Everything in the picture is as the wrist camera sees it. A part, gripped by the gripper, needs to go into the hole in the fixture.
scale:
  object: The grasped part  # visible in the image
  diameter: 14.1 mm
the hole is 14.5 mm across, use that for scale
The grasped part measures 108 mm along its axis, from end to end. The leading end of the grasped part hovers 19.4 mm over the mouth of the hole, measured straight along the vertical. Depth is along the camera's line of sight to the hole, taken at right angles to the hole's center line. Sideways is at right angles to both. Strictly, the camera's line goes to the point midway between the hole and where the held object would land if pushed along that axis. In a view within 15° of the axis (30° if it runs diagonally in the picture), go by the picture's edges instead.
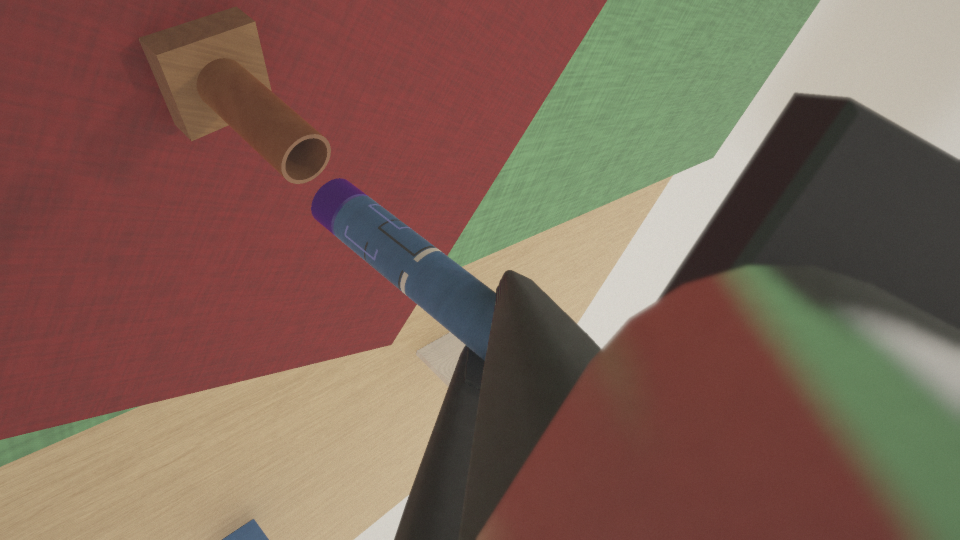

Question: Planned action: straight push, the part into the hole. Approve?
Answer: Not yet. Swing the part's back end 3° down in the image and 4° away from the camera, pivoting on its leading end. Shift the part 3.8 mm up in the image and 4.3 mm away from the camera. Then slide it straight in.
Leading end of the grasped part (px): [330, 199]
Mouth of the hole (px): [306, 159]
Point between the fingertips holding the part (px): [495, 318]
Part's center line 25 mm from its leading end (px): [389, 245]
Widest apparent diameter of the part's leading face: 43 px
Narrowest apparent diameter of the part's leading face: 29 px
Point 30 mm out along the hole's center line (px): [370, 216]
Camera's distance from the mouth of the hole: 17.7 cm
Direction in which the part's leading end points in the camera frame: [-0.73, -0.55, 0.41]
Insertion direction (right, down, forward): [-0.71, -0.61, 0.36]
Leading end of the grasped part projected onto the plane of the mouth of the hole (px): [290, 161]
